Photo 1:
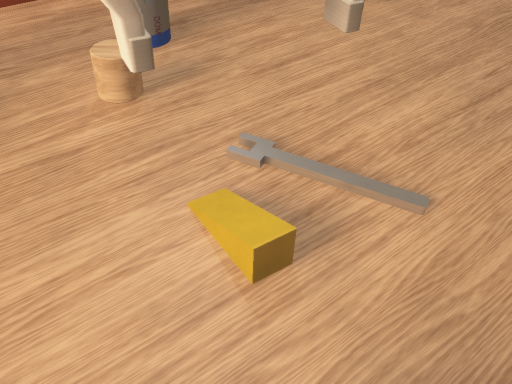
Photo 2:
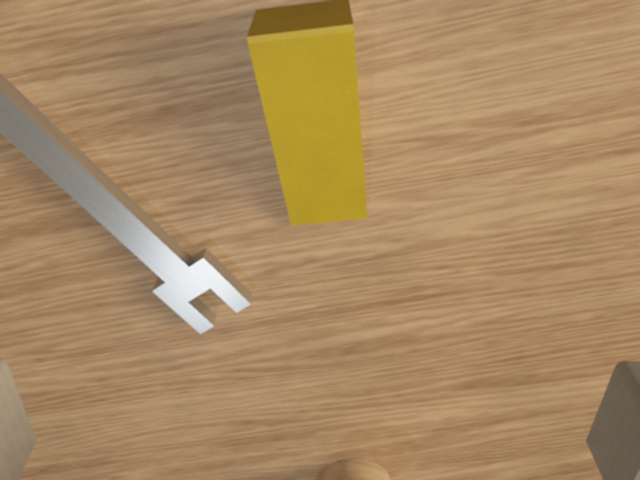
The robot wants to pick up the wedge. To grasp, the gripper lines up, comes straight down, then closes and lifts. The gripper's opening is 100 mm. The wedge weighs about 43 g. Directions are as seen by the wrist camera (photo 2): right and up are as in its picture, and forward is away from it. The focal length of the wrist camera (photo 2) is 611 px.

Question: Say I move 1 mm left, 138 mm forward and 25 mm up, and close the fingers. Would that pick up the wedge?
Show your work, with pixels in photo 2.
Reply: Open fingertips: [189, 248] and [439, 249]
Their height above the table: 13 mm
Way in: clear.
Between the pads: nothing. They close 8 mm short of it.
Answer: No
